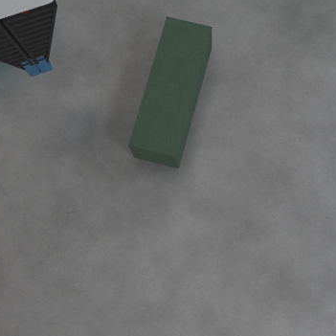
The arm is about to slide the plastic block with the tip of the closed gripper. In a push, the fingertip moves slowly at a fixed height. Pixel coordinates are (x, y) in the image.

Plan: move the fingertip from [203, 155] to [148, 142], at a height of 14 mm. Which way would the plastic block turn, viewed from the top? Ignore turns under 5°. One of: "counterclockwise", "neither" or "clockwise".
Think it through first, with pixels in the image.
In the image, it goes mostly left.
The center of mass is at [172, 93].
The push's line passes below the center of mass.
Pushing left, below the center of mass, turns it clockwise.
Answer: clockwise
